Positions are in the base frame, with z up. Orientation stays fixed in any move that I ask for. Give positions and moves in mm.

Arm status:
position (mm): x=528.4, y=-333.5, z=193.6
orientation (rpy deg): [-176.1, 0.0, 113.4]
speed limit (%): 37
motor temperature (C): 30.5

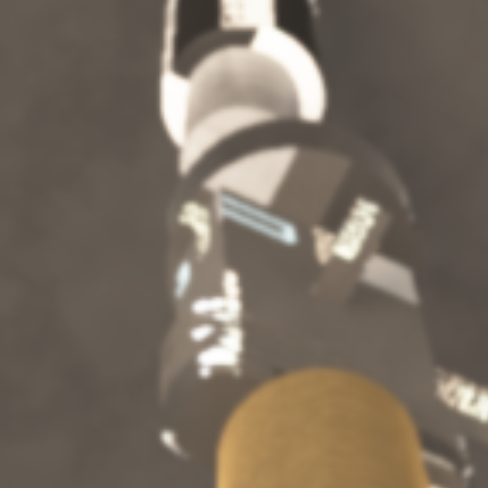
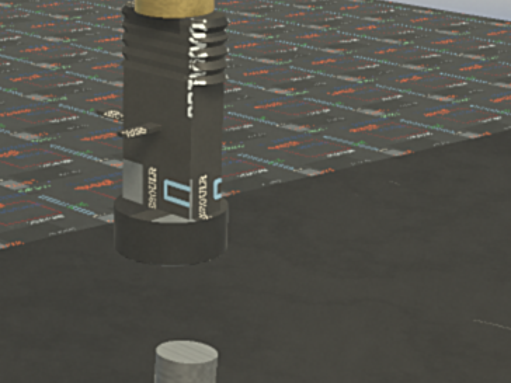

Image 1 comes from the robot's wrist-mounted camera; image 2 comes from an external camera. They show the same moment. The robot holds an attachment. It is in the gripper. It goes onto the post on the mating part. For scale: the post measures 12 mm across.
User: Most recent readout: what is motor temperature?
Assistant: 30.5 C
